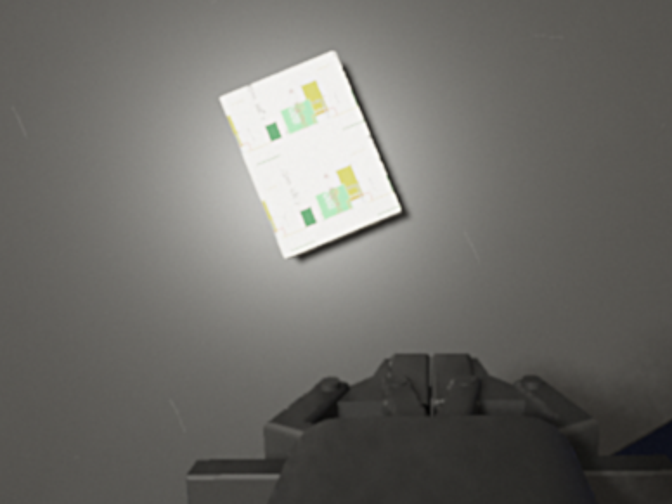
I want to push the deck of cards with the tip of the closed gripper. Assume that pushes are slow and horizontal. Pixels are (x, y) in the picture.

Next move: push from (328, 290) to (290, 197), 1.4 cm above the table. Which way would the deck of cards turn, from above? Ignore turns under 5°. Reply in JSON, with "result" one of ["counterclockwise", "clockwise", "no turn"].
{"result": "clockwise"}
